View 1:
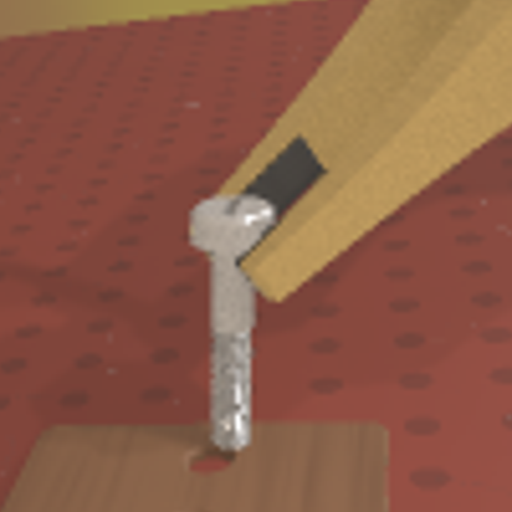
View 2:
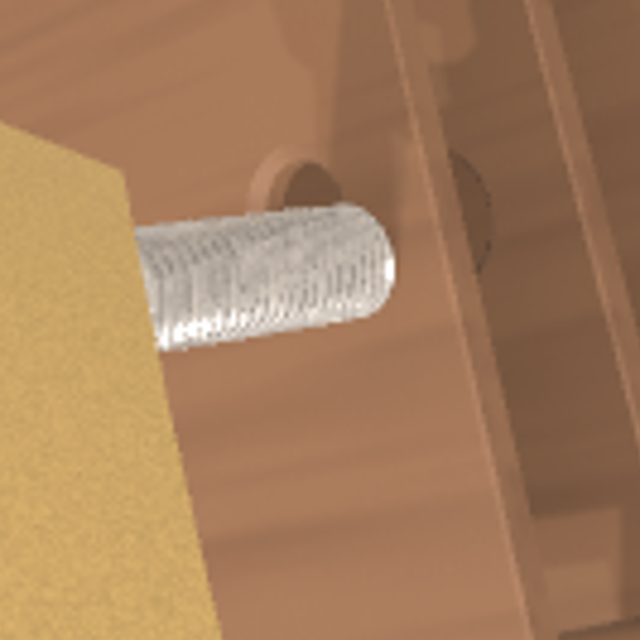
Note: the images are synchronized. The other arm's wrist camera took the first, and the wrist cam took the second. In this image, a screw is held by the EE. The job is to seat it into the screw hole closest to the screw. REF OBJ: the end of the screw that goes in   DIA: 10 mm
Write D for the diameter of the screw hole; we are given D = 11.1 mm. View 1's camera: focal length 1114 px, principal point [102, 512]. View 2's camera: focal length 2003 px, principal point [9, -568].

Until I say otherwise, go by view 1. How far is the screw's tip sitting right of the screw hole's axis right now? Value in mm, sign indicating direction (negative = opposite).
6.3
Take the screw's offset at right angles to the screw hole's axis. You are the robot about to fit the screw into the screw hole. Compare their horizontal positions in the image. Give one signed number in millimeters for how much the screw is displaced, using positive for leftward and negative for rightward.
-6.3 mm
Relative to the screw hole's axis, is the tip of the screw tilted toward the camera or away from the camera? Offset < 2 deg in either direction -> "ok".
Toward
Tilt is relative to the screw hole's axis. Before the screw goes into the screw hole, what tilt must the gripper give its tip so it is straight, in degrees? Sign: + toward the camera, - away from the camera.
-3°
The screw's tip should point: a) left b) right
b
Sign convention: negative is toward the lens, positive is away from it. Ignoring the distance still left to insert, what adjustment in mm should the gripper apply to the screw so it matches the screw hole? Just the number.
-6.2
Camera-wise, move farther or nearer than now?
Nearer
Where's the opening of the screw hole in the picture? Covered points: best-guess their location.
[209, 458]
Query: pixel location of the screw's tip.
[232, 441]
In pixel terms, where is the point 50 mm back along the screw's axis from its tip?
[232, 253]
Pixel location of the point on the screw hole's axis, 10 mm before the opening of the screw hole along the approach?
[205, 424]
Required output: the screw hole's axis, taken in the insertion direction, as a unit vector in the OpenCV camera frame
[0.15, 0.81, 0.56]
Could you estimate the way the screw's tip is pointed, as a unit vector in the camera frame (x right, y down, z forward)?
[0.06, 0.85, 0.52]
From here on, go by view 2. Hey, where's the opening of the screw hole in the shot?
[295, 220]
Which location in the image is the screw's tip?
[354, 260]
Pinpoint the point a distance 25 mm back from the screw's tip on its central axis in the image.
[167, 286]
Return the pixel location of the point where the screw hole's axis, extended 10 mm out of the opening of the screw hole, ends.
[218, 221]
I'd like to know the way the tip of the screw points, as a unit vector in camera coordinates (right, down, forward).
[0.75, 0.18, 0.64]
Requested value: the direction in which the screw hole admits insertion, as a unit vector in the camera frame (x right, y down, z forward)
[0.80, 0.20, 0.56]
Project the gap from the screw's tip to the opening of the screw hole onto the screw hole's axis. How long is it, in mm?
0.6 mm
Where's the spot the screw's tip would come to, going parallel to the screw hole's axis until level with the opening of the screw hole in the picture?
[359, 259]
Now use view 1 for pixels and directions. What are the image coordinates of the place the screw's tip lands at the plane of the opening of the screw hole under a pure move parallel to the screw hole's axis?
[232, 443]
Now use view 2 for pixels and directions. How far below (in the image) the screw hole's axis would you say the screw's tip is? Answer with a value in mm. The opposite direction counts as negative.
3.7
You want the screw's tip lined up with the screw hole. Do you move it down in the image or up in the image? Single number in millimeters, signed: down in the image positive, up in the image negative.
-3.7
